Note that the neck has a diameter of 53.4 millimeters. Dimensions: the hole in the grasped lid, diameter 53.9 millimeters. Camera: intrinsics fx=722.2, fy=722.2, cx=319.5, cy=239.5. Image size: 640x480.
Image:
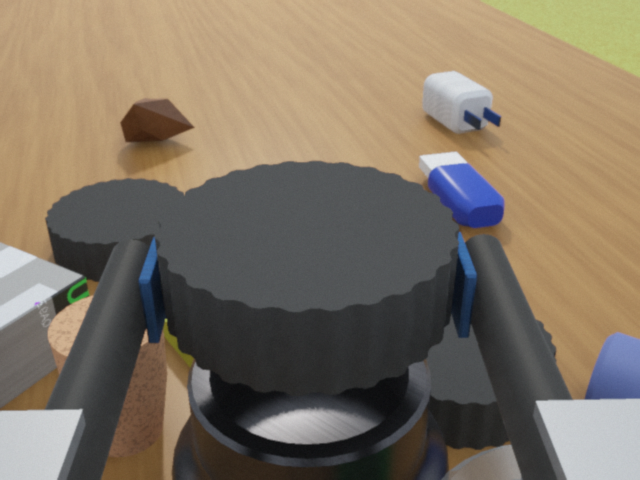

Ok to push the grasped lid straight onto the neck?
Yes. It's lined up and straight, so guide it straight on.

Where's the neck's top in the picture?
[309, 369]

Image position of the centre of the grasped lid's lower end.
[308, 298]

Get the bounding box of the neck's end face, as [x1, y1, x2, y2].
[192, 301, 426, 458]

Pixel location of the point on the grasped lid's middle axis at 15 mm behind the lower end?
[307, 235]

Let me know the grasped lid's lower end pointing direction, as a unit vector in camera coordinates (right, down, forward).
[0.00, 0.86, 0.51]

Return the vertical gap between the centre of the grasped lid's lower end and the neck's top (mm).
19.0 mm

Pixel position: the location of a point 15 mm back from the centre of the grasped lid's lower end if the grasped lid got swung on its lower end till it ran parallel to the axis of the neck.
[307, 235]

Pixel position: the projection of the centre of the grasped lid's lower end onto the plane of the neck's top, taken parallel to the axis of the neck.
[309, 368]

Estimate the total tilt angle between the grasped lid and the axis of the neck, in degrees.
0°
